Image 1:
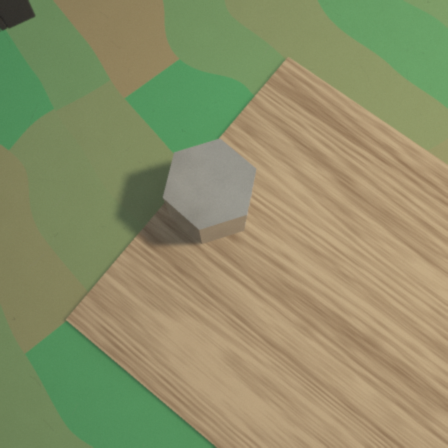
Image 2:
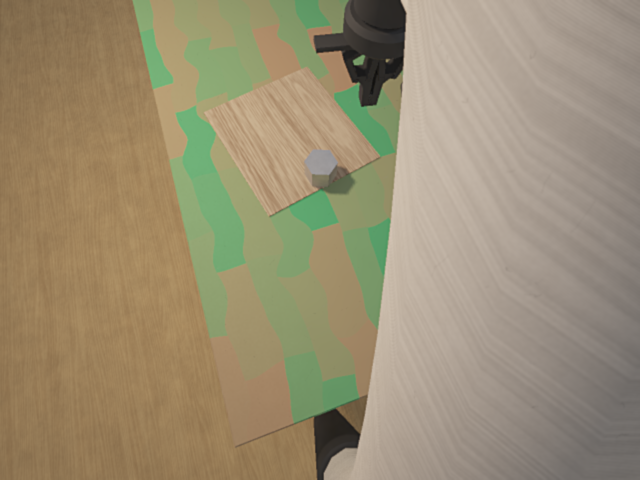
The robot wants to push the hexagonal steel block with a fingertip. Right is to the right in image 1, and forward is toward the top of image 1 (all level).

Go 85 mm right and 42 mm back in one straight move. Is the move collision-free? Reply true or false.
true
